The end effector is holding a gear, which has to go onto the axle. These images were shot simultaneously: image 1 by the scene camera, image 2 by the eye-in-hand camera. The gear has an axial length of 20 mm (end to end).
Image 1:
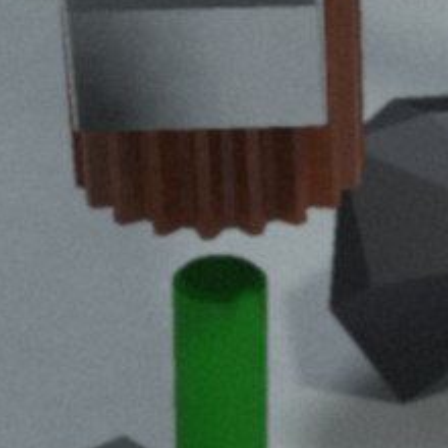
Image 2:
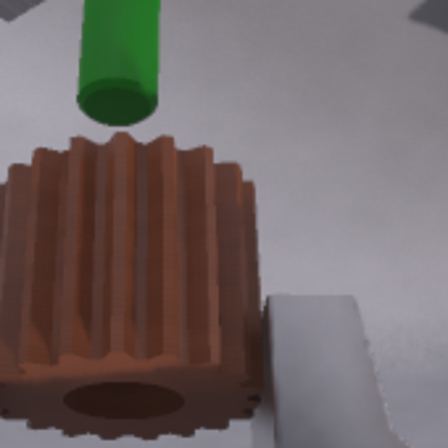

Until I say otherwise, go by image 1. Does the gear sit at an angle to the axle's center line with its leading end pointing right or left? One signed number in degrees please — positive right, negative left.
2
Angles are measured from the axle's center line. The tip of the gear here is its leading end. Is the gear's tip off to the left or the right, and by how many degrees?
The right, 2°
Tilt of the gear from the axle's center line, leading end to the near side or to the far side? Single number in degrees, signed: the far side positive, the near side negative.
1
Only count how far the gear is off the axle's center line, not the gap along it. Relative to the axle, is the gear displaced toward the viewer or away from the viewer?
Toward the viewer
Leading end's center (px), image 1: x=220, y=168
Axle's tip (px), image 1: x=219, y=273
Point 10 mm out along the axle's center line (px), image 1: x=218, y=174
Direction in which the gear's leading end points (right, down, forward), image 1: [-0.01, 0.86, 0.51]
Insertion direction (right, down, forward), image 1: [-0.04, 0.87, 0.49]
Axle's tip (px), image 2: x=117, y=107
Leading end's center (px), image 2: x=127, y=200
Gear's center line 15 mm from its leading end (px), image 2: x=124, y=343
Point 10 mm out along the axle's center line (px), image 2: x=113, y=189
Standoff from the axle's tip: 11 mm
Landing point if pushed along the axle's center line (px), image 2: x=130, y=107
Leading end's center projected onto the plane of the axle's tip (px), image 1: x=221, y=280
